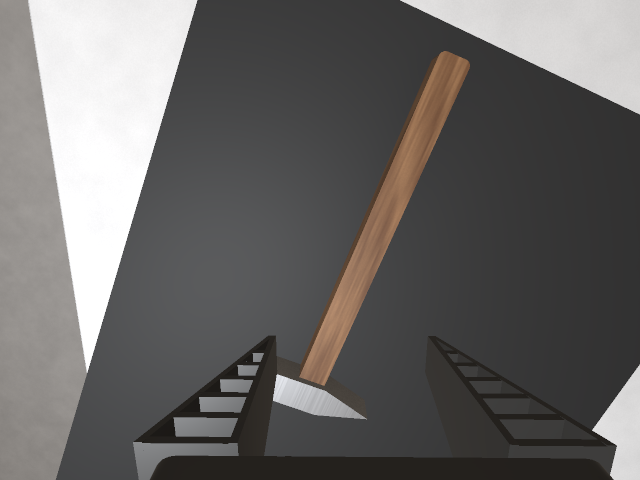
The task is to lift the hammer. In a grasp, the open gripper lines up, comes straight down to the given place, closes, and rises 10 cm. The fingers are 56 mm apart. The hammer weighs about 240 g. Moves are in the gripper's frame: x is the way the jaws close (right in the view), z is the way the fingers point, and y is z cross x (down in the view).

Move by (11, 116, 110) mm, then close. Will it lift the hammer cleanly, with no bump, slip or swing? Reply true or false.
false
